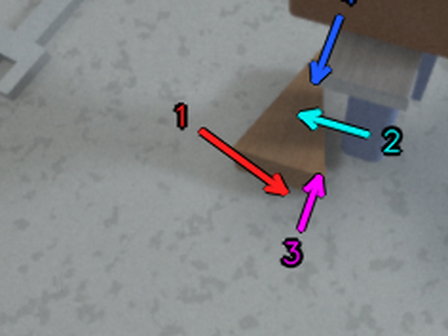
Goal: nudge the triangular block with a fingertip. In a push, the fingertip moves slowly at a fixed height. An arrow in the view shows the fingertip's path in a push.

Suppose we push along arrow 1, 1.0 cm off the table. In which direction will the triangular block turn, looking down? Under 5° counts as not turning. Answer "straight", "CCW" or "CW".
CCW
